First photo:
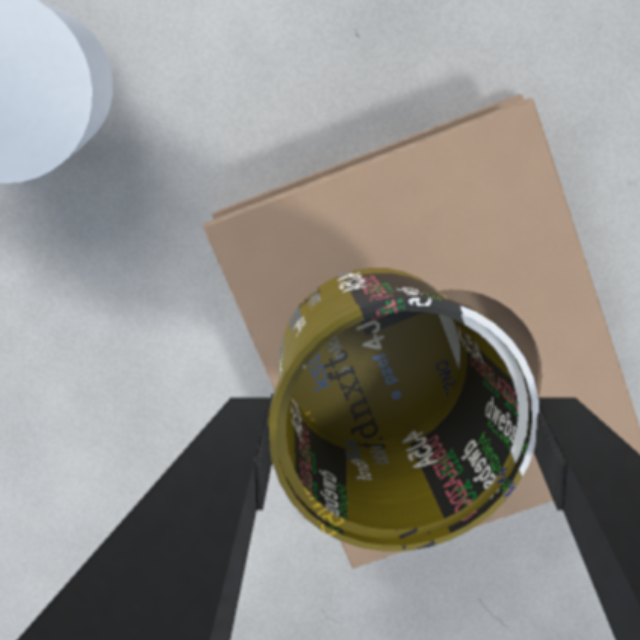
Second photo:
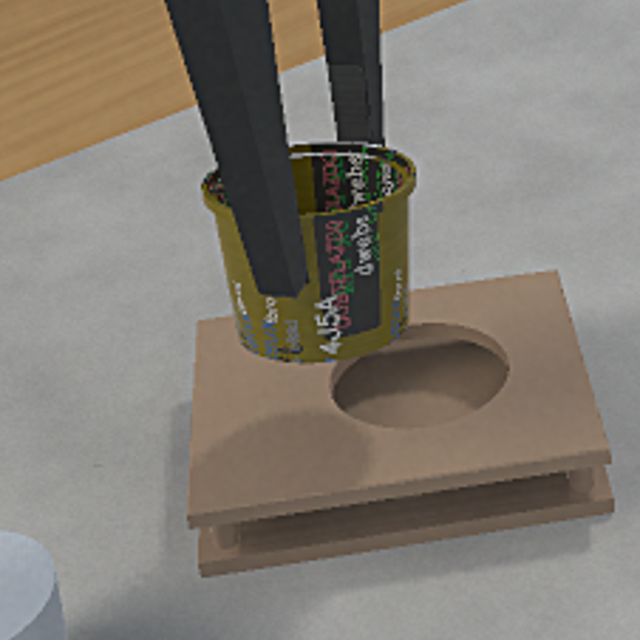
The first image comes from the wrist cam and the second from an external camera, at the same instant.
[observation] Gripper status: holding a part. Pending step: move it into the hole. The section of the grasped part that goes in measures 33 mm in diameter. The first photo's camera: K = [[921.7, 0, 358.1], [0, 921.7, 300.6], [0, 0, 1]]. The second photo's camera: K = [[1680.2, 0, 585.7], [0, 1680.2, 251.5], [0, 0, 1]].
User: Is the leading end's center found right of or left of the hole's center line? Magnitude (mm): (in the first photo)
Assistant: left, 13.6 mm
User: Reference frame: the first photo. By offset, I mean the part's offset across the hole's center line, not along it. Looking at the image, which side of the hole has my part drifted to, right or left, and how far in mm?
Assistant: Left, 13.6 mm
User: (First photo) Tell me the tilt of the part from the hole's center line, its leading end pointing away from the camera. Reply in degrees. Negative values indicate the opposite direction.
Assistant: -2
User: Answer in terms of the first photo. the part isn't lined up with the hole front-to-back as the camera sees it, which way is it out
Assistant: forward, toward the camera
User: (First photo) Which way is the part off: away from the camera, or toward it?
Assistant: toward
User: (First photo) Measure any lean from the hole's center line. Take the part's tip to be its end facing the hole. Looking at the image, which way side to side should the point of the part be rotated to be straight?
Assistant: Right
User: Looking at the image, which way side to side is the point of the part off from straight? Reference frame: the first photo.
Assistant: Left
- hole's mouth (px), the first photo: (449, 378)
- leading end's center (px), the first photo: (373, 358)
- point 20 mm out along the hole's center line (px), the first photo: (460, 417)
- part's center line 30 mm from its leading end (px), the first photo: (406, 428)
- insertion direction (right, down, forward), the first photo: [0.00, -0.27, 0.96]
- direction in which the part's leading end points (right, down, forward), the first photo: [-0.14, -0.28, 0.95]
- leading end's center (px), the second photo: (323, 324)
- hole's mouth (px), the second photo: (419, 373)
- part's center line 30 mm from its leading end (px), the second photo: (310, 179)
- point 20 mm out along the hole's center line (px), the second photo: (408, 292)
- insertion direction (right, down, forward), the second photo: [0.06, 0.85, 0.52]
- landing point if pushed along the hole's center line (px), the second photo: (339, 415)
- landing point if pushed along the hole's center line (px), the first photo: (371, 321)
